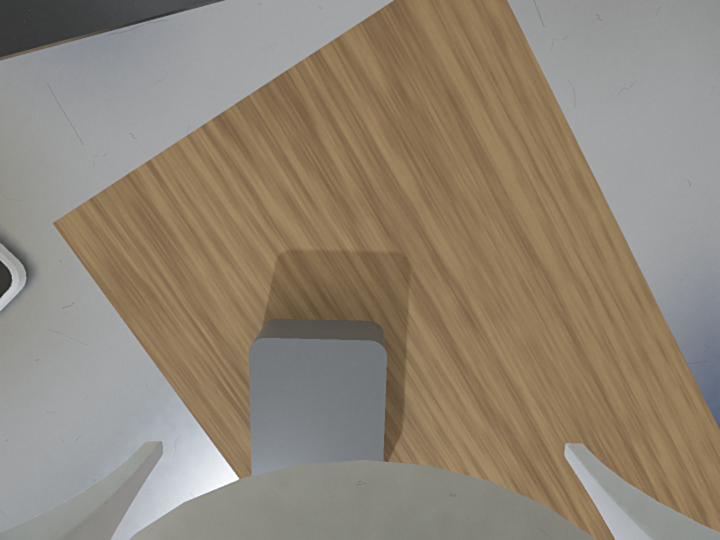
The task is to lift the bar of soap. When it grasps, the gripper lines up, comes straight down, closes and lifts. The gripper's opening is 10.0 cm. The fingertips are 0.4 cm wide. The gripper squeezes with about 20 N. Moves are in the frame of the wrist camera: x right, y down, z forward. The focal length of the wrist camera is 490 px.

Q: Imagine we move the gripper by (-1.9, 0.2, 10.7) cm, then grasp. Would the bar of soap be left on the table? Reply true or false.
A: false

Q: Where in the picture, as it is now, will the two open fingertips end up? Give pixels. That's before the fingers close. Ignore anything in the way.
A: (214, 369) and (428, 370)

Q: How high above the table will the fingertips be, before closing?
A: 1.3 cm

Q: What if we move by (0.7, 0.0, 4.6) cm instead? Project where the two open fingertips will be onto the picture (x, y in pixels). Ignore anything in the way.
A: (236, 398) and (527, 399)

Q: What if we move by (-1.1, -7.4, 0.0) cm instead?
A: (120, 150) and (521, 150)

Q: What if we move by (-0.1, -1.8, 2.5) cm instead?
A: (193, 356) and (527, 357)

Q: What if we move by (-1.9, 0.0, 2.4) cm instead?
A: (130, 418) and (466, 419)

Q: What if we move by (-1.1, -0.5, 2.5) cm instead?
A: (161, 400) and (494, 402)

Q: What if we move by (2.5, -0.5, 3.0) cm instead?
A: (281, 397) and (604, 398)

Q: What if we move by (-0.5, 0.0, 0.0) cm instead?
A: (143, 447) and (545, 449)
